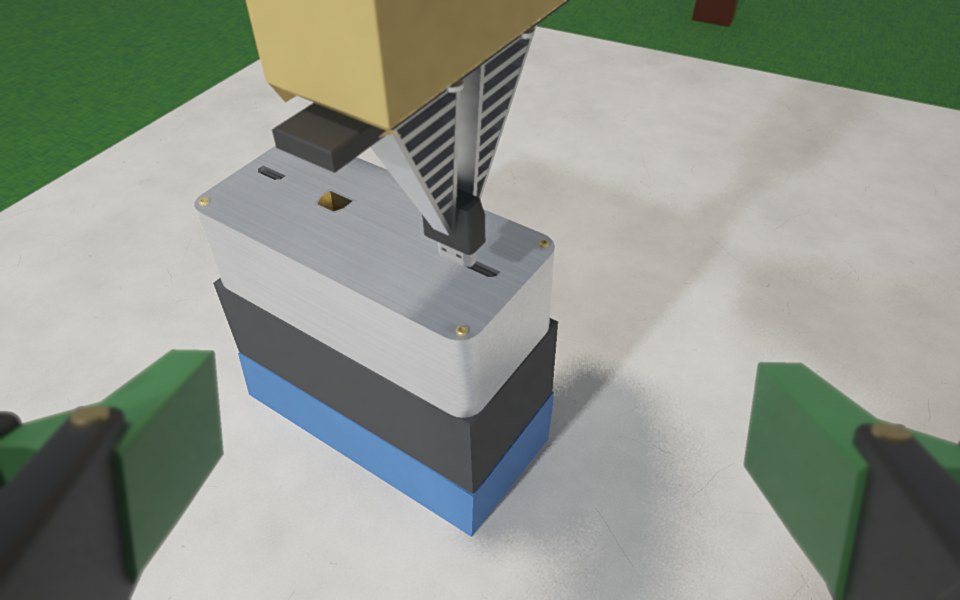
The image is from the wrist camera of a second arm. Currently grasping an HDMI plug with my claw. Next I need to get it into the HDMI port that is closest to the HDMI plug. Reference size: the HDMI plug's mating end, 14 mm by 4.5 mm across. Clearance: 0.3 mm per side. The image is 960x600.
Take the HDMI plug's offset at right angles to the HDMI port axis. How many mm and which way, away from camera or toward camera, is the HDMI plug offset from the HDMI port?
15.2 mm toward the camera.
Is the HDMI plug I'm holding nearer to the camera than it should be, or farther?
It's nearer than it should be.
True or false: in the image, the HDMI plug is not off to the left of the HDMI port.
False
